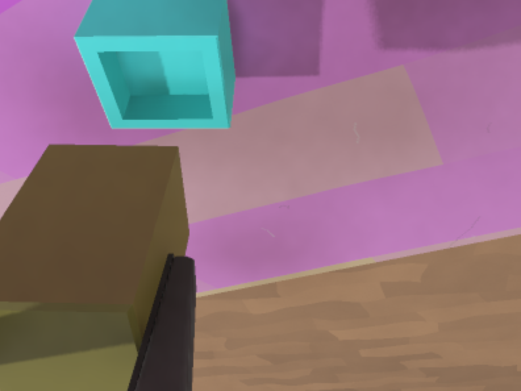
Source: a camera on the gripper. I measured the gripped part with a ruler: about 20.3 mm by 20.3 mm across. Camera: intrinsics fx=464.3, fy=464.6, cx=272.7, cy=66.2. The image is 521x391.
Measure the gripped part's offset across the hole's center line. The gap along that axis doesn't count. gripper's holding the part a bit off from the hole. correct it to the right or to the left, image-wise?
to the right
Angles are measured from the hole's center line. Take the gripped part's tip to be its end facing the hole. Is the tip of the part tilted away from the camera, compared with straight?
Yes
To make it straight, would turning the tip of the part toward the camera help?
Yes
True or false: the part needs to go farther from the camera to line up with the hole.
True
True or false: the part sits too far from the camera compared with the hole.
False
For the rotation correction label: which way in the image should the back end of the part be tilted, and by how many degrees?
Right, 4°
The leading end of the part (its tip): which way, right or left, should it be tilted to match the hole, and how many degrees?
Left, 4°
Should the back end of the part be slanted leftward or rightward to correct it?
It should be slanted rightward.
